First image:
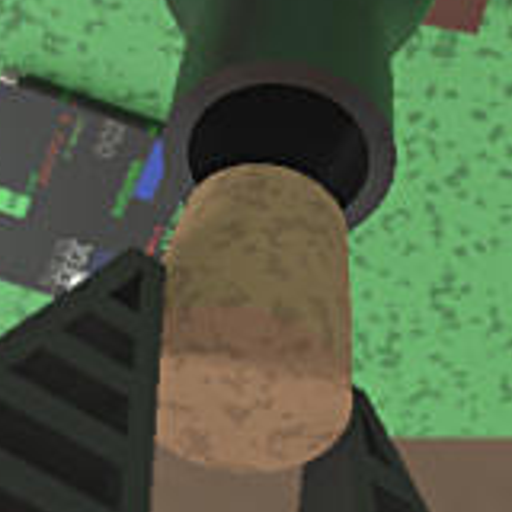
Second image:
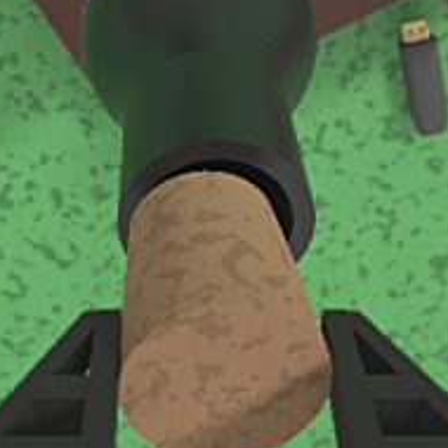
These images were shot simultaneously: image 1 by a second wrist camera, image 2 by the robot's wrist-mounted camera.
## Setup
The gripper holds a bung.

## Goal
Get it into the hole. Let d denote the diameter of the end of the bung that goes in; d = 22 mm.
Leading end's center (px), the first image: (264, 231)
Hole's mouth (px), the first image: (278, 159)
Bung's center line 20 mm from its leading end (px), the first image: (242, 356)
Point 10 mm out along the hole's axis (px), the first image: (272, 213)
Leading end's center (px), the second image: (202, 231)
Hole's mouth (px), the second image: (216, 223)
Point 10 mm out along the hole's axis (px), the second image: (221, 273)
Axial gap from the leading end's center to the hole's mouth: 7.3 mm
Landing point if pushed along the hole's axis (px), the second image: (200, 197)
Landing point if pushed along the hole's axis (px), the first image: (268, 191)
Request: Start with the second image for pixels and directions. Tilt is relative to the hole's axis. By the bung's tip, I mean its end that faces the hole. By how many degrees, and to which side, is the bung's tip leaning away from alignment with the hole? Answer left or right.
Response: 3.3 degrees, left
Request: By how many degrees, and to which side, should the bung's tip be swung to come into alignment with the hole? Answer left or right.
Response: 3.3 degrees, right
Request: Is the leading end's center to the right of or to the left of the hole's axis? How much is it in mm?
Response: Left, 2.0 mm
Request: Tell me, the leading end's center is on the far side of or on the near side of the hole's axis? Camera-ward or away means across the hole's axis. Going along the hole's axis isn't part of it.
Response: Near side
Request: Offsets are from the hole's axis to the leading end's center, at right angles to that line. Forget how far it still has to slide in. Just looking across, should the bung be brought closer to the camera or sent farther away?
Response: farther away
